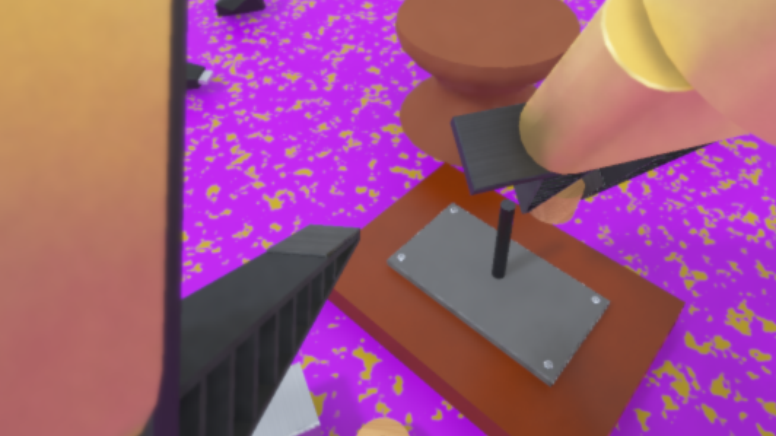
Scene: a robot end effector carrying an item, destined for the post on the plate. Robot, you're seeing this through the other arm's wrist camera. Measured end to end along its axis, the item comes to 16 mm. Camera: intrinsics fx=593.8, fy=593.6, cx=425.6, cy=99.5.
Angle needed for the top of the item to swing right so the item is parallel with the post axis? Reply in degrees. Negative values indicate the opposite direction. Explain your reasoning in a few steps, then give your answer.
Lower end at (548, 205)
10 mm back along its center line: (554, 189)
If it were straight, that would be at (551, 189)
The difference has a component of 2.8 px right
At about 2.3 px/mm, that's 2.8 / 2.3 = 1.2 mm
Its top leans asin(1.2 / 10) = 7° that way, so its lower end points left
=> -7
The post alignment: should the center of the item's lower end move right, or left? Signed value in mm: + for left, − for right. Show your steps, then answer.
Lower end at (548, 205), post at (508, 204)
Gap along the axis ≈ 6.6 mm
Pushed straight on, it lands at (546, 215)
Its miss has a component of 39.4 px right
Scale that way ≈ 2.19 px/mm
Offset = 39.4 / 2.19 = 18.0 mm
=> 18.0
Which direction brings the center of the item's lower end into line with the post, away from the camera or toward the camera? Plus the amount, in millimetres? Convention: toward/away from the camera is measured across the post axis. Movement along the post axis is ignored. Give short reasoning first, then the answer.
Lower end at (548, 205), post at (508, 204)
Gap along the axis ≈ 6.6 mm
Pushed straight on, it lands at (546, 215)
Its miss has a component of 2.6 px toward the camera
Scale that way ≈ 1.56 px/mm
Offset = 2.6 / 1.56 = 1.7 mm
=> Away, 1.7 mm
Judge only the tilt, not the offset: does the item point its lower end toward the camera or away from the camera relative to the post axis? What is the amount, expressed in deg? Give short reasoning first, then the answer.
If it were straight, the item would be seen about 45° from end-on
It's seen about 49° from end-on
Its top leans 49 - 45 = 4° away from the camera, so its lower end points toward the camera
=> Toward, 4°
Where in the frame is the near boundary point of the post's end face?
(507, 210)
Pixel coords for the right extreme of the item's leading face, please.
(573, 212)
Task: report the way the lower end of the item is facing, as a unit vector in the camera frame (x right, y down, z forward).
[-0.15, 0.81, 0.57]
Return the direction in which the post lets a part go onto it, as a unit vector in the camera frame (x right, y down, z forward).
[-0.02, 0.80, 0.59]
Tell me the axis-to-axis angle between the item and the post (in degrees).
8°
